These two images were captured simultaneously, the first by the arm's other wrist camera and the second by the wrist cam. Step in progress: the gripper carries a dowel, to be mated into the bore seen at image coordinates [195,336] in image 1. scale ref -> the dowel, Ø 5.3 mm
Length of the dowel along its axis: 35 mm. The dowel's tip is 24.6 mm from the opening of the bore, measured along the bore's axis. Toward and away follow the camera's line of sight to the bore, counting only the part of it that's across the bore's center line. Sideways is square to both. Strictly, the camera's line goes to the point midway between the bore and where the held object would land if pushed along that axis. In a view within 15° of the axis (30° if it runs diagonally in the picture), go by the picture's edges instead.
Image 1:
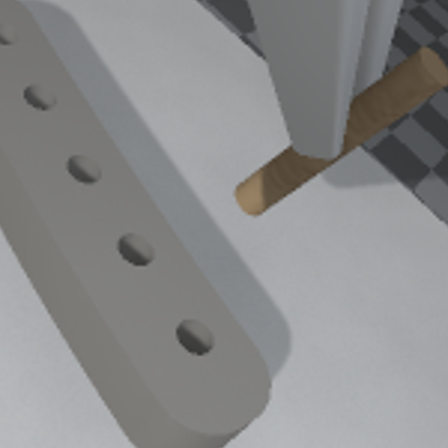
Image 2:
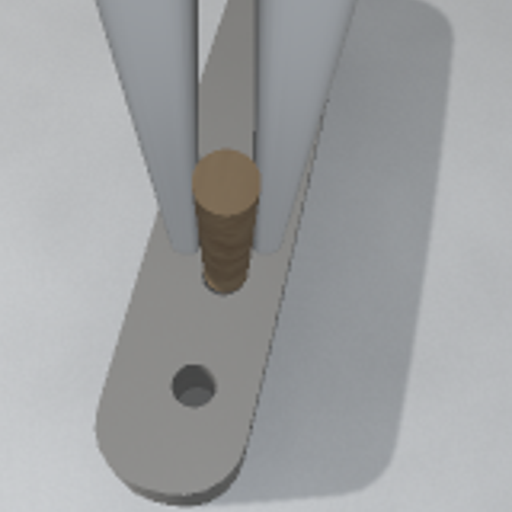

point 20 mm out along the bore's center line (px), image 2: [187, 340]
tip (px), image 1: [249, 199]
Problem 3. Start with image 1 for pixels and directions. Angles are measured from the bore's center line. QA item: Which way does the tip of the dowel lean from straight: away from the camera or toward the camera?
The tip leans 2° away from the camera.
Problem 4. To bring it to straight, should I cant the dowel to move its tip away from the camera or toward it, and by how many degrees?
Tip toward the camera, 2°
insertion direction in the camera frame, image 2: [0.00, 0.38, 0.92]
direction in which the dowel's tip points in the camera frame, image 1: [-0.68, 0.46, 0.57]
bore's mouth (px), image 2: [194, 385]
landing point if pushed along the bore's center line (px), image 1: [180, 291]
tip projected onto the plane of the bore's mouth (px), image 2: [226, 338]
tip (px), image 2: [226, 270]
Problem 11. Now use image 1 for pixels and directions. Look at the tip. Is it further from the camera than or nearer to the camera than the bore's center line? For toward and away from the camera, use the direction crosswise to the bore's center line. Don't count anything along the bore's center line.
further
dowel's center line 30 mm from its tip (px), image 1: [405, 87]
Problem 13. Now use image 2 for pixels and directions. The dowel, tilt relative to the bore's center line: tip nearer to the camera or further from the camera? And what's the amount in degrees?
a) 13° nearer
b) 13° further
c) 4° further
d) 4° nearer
b
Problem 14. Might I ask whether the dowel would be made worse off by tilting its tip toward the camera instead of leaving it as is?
No
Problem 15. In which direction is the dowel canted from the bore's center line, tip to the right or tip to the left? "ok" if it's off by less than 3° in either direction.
ok
